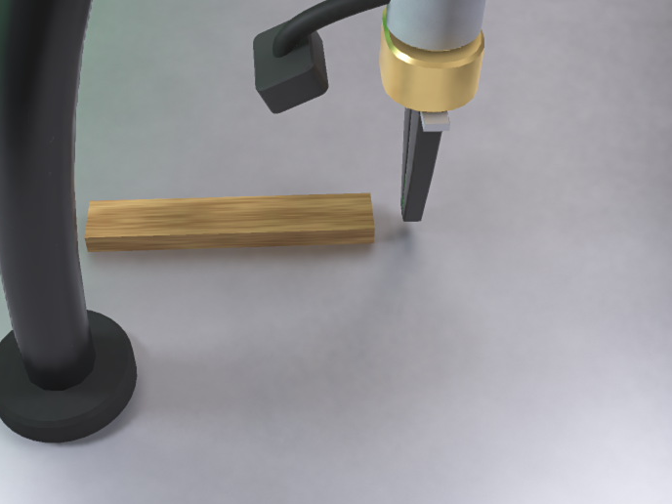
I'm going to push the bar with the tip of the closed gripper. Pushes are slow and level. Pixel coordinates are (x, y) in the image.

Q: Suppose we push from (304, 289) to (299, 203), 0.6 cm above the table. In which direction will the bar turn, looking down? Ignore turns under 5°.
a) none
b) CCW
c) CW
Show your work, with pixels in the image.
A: In the image, it goes mostly up.
The center of mass is at (231, 222).
The push's line passes right of the center of mass.
Pushing up, right of the center of mass, turns it counterclockwise.
Answer: b
